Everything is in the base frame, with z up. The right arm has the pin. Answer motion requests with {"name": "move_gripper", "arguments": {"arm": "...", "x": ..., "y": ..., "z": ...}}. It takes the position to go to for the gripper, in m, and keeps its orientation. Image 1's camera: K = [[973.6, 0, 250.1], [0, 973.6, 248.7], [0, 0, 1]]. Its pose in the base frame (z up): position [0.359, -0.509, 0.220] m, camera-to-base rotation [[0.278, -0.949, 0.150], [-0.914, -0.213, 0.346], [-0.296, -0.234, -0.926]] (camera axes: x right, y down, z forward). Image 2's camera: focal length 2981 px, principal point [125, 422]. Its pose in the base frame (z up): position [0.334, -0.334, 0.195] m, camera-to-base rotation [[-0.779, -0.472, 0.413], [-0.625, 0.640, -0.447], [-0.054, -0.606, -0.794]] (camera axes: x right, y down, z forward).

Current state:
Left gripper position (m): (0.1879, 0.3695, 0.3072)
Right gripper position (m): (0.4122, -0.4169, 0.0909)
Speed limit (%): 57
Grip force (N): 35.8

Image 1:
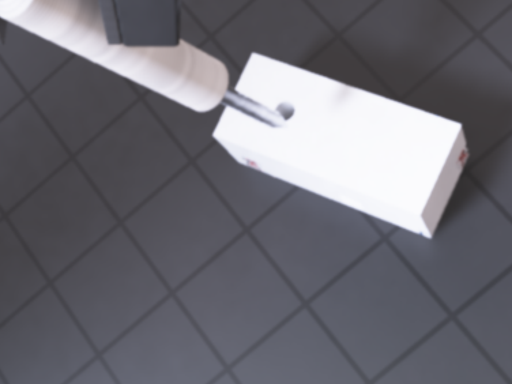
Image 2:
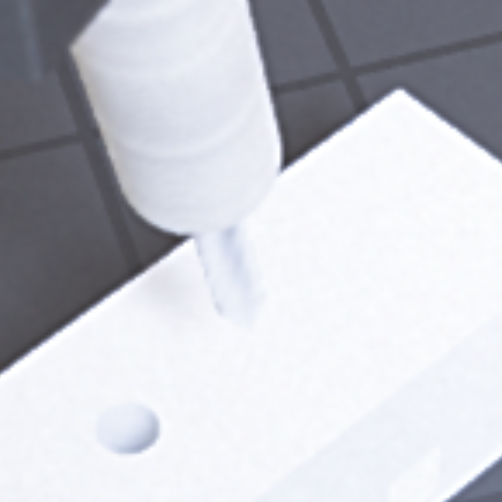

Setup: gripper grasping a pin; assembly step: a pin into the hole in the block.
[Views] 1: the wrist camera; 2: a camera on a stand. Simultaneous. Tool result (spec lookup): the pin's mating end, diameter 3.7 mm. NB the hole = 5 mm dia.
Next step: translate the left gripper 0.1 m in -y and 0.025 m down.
{"name": "move_gripper", "arguments": {"arm": "left", "x": 0.1879, "y": 0.2695, "z": 0.2822}}
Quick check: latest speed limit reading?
57%
